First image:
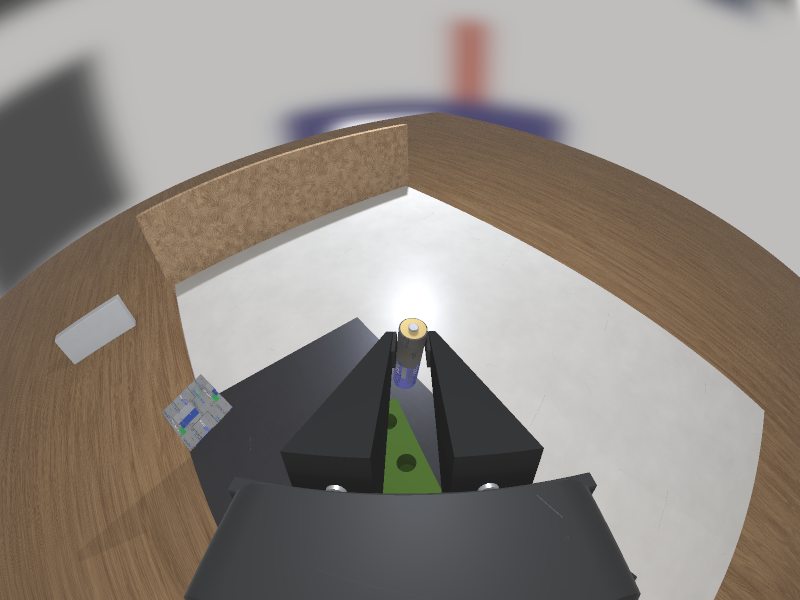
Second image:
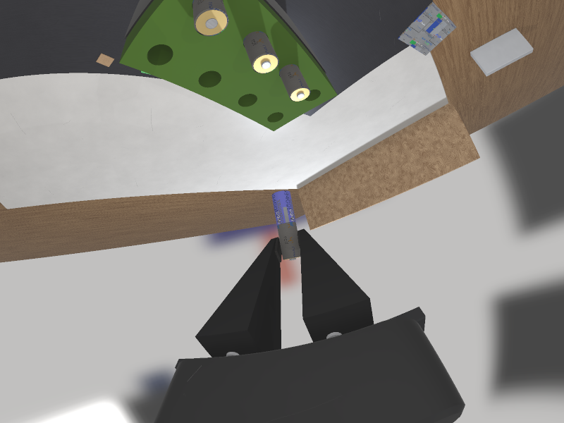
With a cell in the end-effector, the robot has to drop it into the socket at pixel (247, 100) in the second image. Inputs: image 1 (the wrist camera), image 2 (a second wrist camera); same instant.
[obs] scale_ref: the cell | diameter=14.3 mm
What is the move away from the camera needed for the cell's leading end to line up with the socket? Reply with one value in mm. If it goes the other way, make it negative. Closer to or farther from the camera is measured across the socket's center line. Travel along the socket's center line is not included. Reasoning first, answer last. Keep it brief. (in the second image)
The second image: tip at [280, 193], socket at [247, 100]
The first image: tip at [404, 379], socket at [406, 462]
Let g be the gap along the axis, d the offset away from the second image's camera, and s the offset to the right in the second image
s ≈ 3.3 mm
In the second image it looks 73.4 mm out along the axis: 0.76 g + 0.65 d - 0.01 s = 73.4
In the first image it looks 51.1 mm out along the axis: 0.3 g + 0.94 d + 0.16 s = 51.1
Solving: g = 69.6 mm, d = 31.6 mm
=> -31.6

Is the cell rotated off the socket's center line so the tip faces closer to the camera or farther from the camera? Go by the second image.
farther

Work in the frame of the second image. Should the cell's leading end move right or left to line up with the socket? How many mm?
left, 3.3 mm

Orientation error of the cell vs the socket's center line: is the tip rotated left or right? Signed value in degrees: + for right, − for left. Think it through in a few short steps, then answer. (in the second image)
Tip at [280, 193]
50 mm back along its center line: [292, 258]
If it were straight, that would be at [300, 256]
The difference has a component of 7.7 px left
At about 1.37 px/mm, that's 7.7 / 1.37 = 5.6 mm
Its tail end leans asin(5.6 / 50) = 6° that way, so its tip points right
=> 6

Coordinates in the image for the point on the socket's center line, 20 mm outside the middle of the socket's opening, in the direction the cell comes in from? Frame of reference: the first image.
[405, 454]

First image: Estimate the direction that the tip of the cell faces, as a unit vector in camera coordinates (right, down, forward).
[-0.07, 0.69, 0.72]

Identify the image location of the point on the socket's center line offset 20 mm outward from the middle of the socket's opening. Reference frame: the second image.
[253, 120]

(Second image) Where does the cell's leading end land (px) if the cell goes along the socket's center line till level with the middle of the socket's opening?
[258, 121]

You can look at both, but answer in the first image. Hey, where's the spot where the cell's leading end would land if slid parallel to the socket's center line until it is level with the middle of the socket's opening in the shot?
[406, 425]

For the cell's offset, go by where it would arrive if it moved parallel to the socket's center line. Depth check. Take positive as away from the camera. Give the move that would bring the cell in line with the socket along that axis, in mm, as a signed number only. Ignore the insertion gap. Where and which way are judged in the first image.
-31.6

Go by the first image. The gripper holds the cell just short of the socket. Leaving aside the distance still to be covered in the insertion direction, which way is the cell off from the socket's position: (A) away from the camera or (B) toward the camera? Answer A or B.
A

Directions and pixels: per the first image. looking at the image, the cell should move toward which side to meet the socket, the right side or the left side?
the left side

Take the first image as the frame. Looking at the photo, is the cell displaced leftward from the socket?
No
